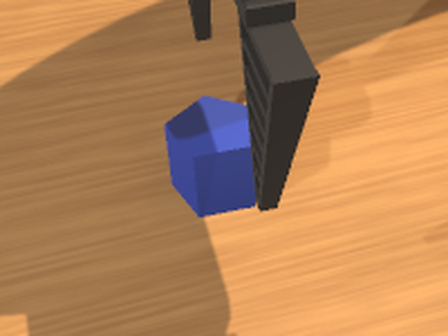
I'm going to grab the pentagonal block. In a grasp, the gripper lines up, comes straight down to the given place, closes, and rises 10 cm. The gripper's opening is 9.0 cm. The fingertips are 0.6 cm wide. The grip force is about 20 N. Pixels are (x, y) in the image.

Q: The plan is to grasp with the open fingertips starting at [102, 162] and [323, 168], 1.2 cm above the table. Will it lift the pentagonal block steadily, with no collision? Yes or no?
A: Yes
